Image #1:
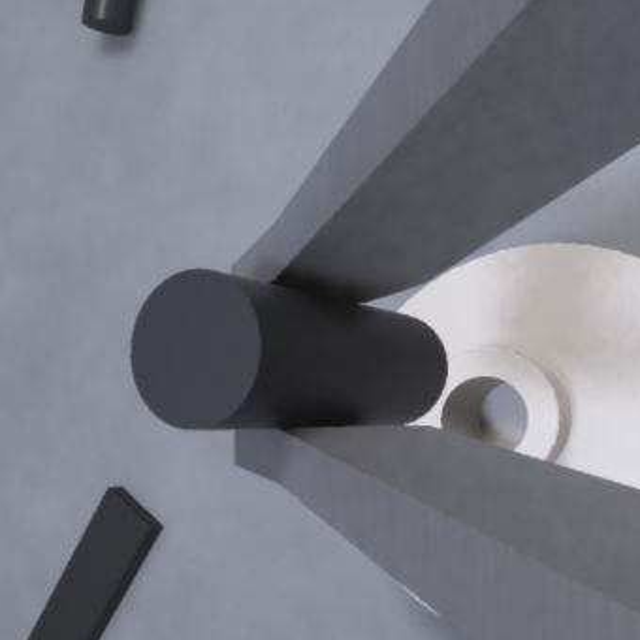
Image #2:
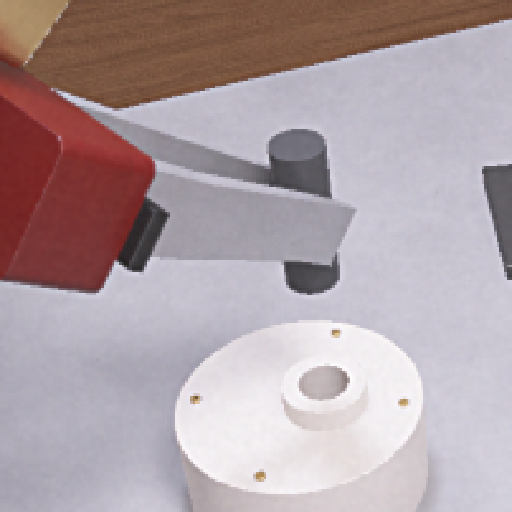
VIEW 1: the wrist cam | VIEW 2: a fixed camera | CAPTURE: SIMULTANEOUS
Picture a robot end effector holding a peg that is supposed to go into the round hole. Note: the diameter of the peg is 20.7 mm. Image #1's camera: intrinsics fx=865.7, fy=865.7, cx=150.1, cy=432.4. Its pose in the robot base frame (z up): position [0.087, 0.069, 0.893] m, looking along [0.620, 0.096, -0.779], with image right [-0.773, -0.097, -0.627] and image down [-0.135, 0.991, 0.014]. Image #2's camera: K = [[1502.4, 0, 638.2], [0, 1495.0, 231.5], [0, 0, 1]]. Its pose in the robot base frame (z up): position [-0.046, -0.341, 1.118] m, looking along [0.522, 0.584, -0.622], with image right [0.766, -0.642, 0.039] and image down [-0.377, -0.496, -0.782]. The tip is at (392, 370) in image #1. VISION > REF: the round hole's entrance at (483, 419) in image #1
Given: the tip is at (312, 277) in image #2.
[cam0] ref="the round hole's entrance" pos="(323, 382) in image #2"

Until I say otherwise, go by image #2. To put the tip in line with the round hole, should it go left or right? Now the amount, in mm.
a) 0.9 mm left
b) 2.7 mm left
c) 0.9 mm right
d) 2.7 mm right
a
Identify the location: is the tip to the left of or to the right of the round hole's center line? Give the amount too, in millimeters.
Right, 0.9 mm
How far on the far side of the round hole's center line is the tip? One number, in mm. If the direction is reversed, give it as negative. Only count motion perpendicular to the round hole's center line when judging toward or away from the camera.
-10.3
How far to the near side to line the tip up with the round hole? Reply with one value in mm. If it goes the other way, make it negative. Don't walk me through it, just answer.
-10.3
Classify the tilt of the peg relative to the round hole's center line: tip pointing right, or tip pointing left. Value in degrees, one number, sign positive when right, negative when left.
0
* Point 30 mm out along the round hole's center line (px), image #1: (438, 419)
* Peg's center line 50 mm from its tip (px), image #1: (244, 355)
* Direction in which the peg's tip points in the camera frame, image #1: [0.63, -0.01, 0.78]
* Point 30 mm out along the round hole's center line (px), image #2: (317, 329)
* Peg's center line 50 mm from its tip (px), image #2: (300, 172)
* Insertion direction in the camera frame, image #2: [-0.04, 0.78, 0.62]
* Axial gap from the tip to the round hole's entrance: 66.2 mm
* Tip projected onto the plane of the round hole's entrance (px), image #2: (328, 399)
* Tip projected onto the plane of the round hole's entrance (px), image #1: (503, 381)
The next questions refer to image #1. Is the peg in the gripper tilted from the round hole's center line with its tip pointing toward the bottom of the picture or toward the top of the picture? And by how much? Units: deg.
0°
